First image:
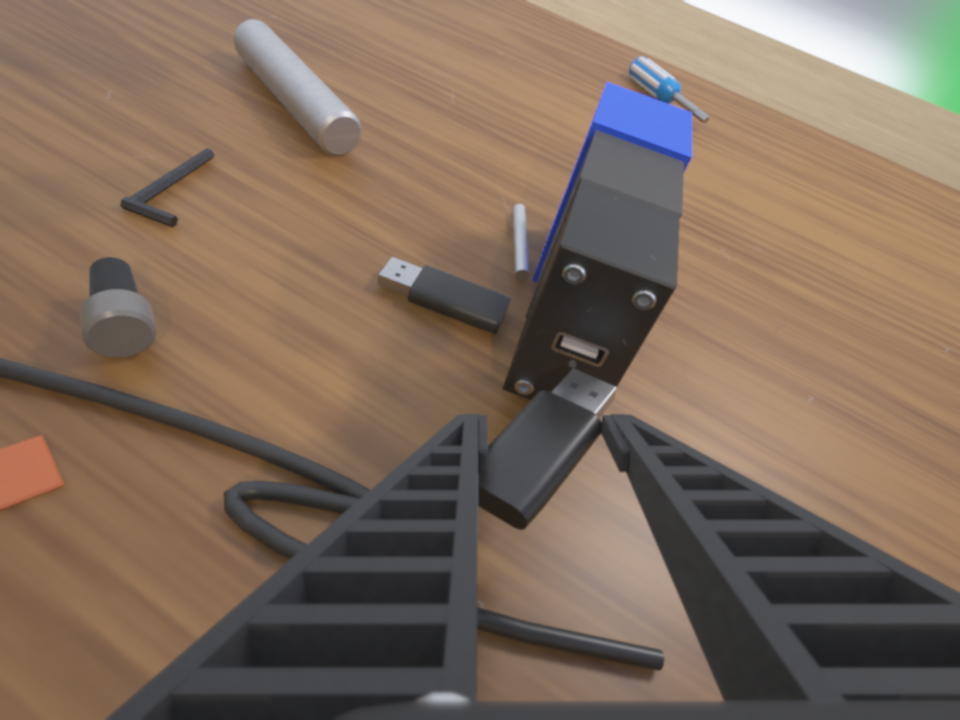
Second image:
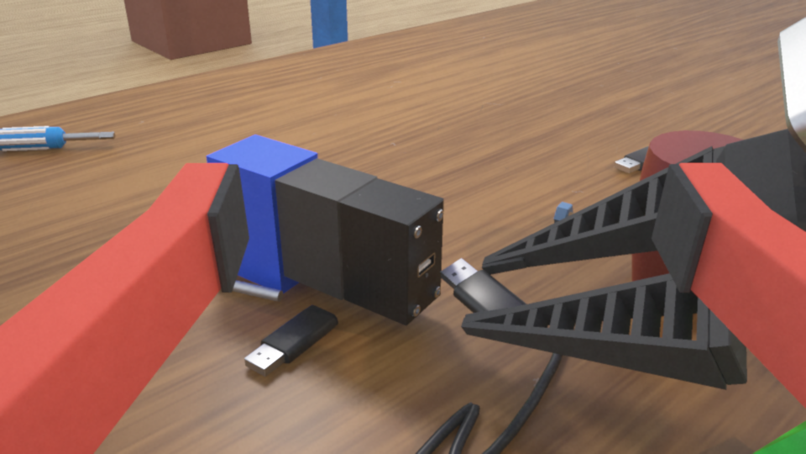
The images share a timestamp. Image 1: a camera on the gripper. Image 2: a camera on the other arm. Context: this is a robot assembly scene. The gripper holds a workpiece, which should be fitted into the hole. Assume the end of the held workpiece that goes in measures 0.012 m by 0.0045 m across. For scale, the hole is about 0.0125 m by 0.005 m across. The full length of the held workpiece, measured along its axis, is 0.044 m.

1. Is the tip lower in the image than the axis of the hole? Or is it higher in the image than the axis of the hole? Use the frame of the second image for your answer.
Higher
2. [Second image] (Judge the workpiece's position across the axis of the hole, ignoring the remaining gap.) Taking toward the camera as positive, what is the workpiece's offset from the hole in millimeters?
-5 mm
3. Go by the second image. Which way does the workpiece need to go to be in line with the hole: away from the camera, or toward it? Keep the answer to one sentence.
It needs to go toward the camera.
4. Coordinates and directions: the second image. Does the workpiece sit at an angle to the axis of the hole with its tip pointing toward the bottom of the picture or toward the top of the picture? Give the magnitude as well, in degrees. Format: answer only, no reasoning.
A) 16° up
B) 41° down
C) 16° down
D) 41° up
A
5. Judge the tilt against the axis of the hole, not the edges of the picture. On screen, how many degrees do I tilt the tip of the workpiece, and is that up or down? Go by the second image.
16°, down
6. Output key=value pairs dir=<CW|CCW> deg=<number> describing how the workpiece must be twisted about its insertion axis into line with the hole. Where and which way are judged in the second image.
dir=CW deg=15
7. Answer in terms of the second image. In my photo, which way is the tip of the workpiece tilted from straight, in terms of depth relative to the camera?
Away from the camera
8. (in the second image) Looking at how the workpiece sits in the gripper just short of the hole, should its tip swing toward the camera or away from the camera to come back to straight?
Its tip should swing 14° toward the camera.
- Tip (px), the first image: (593, 383)
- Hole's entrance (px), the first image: (579, 349)
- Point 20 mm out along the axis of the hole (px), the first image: (568, 402)
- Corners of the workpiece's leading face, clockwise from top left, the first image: (573, 367), (617, 386), (614, 400), (571, 380)
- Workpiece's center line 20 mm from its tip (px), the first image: (552, 432)
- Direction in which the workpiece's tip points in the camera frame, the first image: [0.59, -0.52, 0.62]
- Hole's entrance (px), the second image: (426, 264)
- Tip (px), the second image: (451, 268)
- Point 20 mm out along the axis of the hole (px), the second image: (466, 279)
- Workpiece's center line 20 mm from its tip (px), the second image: (481, 292)
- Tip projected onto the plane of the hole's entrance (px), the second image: (433, 261)
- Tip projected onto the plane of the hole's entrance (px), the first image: (598, 360)
